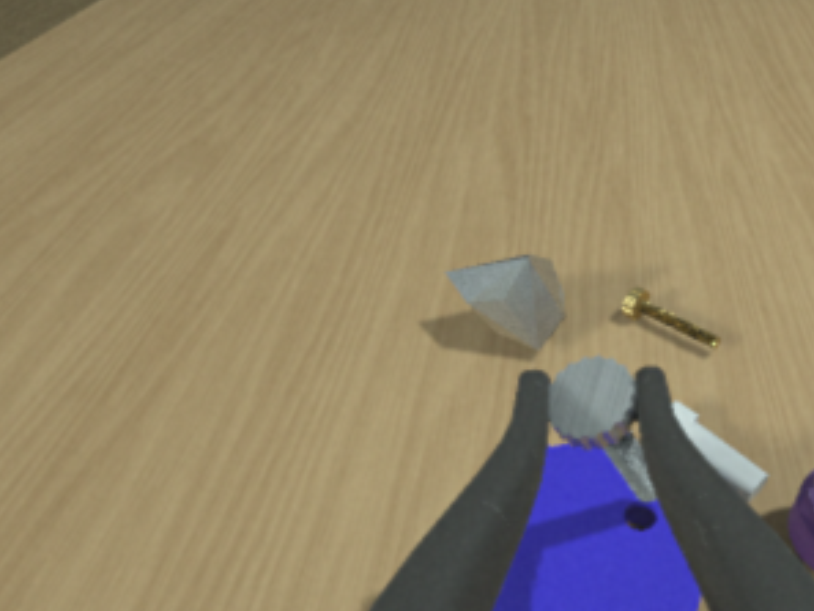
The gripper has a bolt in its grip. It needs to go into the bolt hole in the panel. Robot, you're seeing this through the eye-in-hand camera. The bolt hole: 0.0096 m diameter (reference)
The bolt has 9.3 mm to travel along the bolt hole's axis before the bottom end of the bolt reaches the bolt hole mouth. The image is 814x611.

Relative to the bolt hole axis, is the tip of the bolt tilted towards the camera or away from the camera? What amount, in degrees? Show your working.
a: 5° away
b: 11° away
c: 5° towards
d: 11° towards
Tip at (649,489)
50 mm back along its center line: (592,401)
If it were straight, that would be at (659,363)
The difference has a component of 33.5 px towards the camera
At about 3.63 px/mm, that's 33.5 / 3.63 = 9.2 mm
Its tail end leans asin(9.2 / 50) = 11° that way, so its tip points away from the camera
Final answer: b
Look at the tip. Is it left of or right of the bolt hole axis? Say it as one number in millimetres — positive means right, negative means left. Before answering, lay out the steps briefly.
Tip at (649,489), bolt hole at (640,515)
Gap along the axis ≈ 9.3 mm
Pushed straight in, it lands at (648,506)
Its miss has a component of 6.7 px right
Scale that way ≈ 3.56 px/mm
Offset = 6.7 / 3.56 = 1.9 mm
Final answer: 1.9
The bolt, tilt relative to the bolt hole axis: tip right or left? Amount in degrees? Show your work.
Tip at (649,489)
50 mm back along its center line: (592,401)
If it were straight, that would be at (659,363)
The difference has a component of 63.3 px left
At about 4.81 px/mm, that's 63.3 / 4.81 = 13.2 mm
Its tail end leans asin(13.2 / 50) = 15° that way, so its tip points right
Final answer: right, 15°
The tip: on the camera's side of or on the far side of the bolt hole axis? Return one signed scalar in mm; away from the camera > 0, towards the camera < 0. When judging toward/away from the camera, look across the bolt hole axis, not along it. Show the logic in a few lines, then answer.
Tip at (649,489), bolt hole at (640,515)
Gap along the axis ≈ 9.3 mm
Pushed straight in, it lands at (648,506)
Its miss has a component of 9.6 px away from the camera
Scale that way ≈ 3.18 px/mm
Offset = 9.6 / 3.18 = 3.0 mm
Final answer: 3.0
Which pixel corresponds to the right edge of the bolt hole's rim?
(657,516)
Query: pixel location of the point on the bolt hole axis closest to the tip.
(641,498)
